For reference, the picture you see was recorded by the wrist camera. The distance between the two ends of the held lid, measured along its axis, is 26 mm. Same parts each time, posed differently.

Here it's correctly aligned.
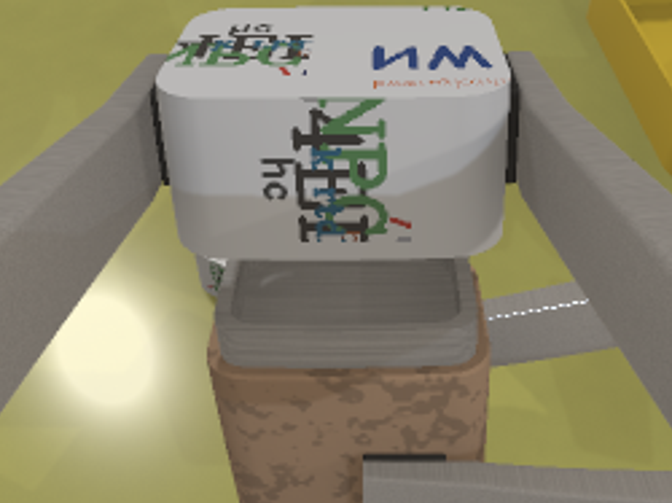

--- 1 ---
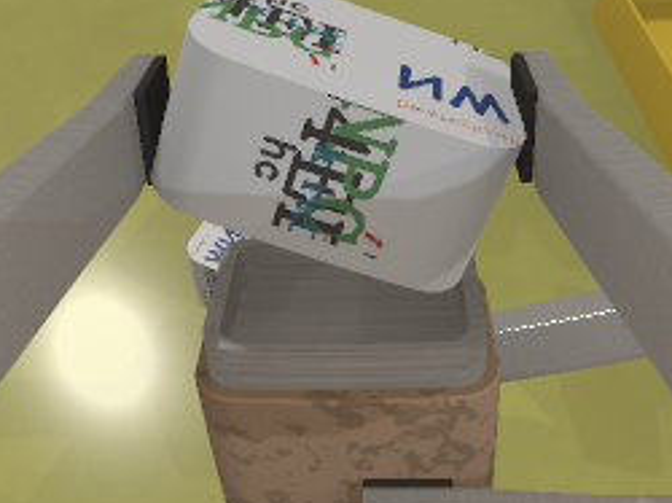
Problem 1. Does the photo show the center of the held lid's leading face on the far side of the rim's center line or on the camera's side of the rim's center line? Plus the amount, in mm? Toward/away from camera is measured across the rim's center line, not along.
Far side, 10.0 mm
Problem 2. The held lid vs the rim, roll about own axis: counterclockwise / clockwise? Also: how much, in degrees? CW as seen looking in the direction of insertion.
Clockwise, 5 degrees
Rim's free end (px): (345, 290)

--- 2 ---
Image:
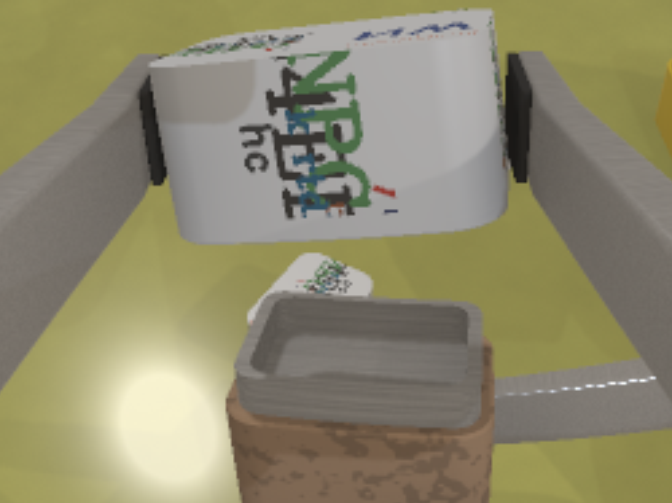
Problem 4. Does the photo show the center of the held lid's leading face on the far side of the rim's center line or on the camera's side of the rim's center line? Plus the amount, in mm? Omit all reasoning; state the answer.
Camera's side, 8.0 mm
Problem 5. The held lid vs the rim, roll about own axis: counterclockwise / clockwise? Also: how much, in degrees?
Clockwise, 3 degrees
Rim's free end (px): (363, 338)

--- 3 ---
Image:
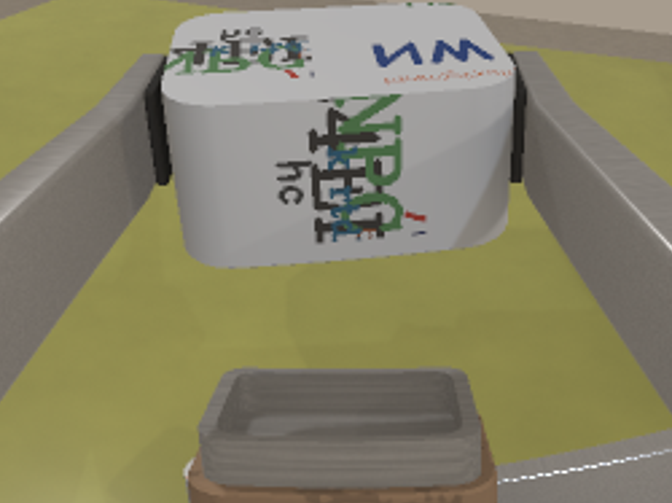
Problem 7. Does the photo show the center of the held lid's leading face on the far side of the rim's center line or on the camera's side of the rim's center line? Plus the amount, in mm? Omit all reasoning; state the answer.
Far side, 6.2 mm
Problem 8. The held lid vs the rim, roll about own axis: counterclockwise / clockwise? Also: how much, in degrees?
Counterclockwise, 8 degrees
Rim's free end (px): (341, 401)

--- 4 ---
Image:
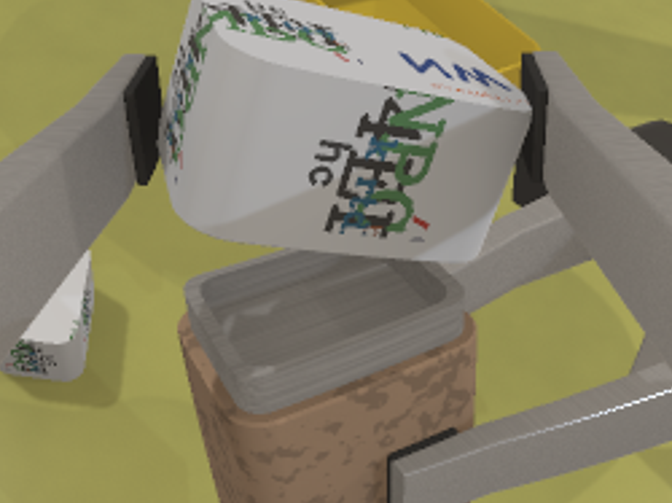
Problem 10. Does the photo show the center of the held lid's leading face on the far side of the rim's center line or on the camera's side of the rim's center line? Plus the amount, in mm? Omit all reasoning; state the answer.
0.0 mm
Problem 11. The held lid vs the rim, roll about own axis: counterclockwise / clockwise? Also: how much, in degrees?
Clockwise, 10 degrees
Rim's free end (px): (321, 291)

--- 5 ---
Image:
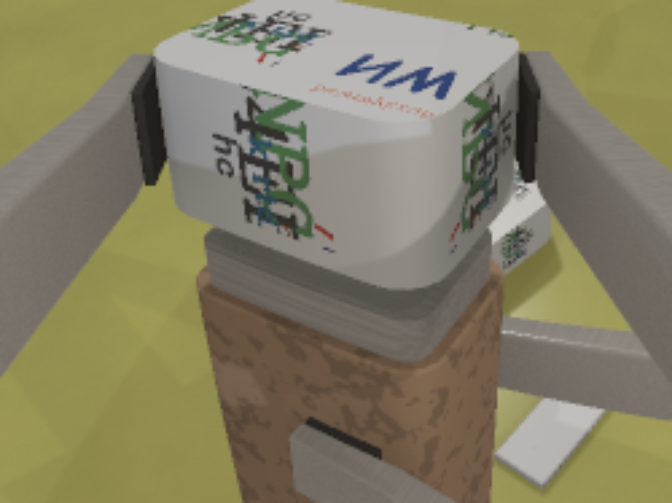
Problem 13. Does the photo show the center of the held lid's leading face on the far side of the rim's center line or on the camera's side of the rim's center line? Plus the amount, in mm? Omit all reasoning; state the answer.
Camera's side, 0.3 mm
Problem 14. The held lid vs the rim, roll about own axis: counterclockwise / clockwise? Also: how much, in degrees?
0 degrees
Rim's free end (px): (346, 238)

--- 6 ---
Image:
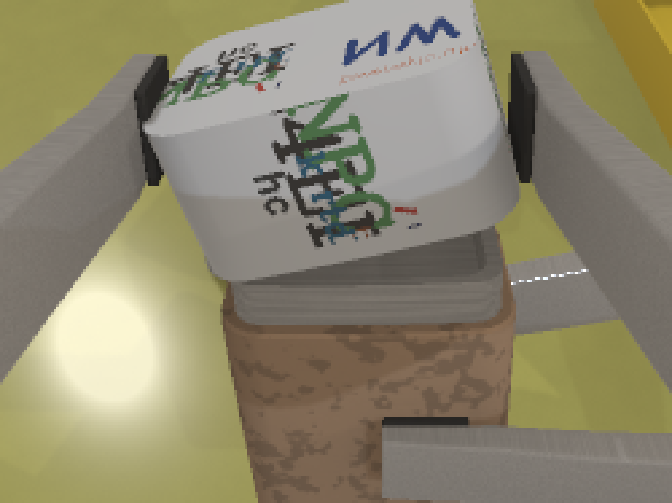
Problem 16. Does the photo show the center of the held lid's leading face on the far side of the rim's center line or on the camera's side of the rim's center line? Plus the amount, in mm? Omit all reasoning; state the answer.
Far side, 0.1 mm
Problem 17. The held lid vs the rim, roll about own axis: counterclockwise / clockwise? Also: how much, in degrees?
Clockwise, 3 degrees
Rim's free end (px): (366, 231)

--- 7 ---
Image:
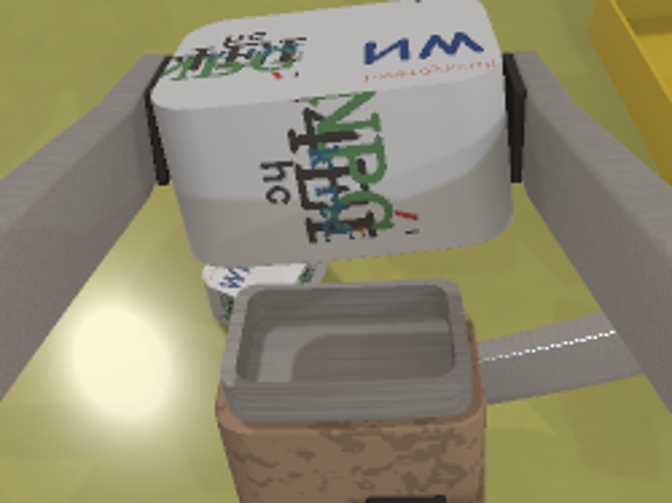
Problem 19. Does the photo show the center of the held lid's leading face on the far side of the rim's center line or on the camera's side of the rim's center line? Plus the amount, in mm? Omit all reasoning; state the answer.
Far side, 0.1 mm
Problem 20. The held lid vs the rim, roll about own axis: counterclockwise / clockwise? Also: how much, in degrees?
0 degrees
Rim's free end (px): (345, 331)
